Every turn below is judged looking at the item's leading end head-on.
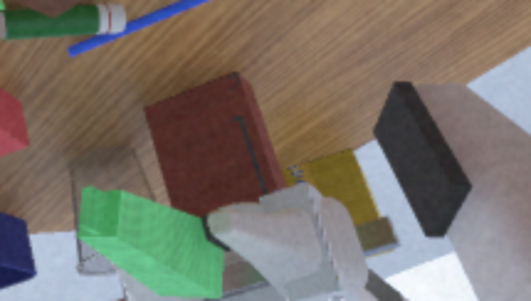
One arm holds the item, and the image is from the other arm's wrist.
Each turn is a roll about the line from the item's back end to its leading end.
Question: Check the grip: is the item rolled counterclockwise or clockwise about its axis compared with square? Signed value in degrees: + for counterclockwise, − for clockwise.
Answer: -18
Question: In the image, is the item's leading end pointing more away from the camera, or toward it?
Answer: toward
